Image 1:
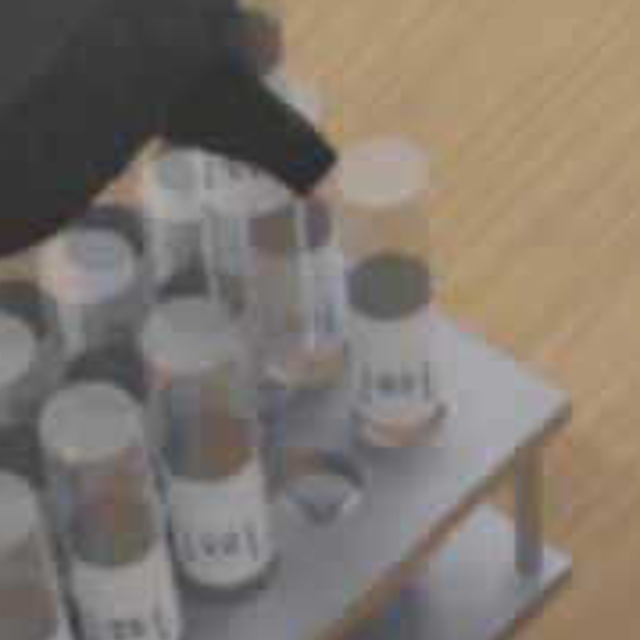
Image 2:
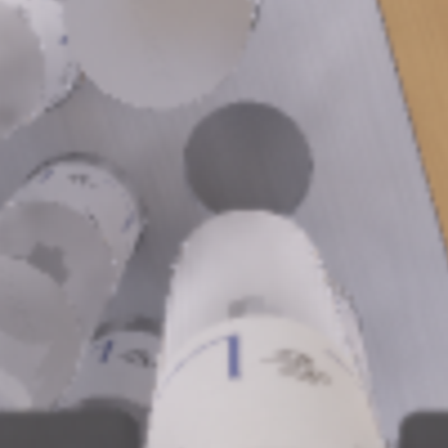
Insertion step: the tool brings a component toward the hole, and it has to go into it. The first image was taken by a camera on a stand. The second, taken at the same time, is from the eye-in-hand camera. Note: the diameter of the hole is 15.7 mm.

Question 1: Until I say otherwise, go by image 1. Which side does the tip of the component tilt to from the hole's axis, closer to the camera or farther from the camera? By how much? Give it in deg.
Farther, 2°

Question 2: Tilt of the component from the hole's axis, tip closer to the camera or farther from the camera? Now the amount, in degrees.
Farther, 2°

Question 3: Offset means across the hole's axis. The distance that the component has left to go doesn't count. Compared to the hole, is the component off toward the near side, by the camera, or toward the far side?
Toward the near side, 2.5 mm.
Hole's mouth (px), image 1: (314, 488)
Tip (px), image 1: (274, 399)
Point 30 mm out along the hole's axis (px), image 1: (300, 366)
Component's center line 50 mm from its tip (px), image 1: (247, 178)
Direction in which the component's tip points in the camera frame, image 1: [-0.01, 0.49, 0.87]
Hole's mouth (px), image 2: (247, 167)
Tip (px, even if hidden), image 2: (245, 255)
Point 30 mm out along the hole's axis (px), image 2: (242, 212)
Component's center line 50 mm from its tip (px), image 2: (259, 417)
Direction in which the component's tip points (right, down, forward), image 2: [-0.03, -0.26, 0.96]
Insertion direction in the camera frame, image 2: [0.00, -0.25, 0.97]
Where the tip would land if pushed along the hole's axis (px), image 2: (249, 210)
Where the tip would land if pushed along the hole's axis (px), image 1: (287, 502)

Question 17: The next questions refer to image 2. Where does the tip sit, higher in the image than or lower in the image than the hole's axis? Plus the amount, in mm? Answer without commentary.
Lower, 5.2 mm
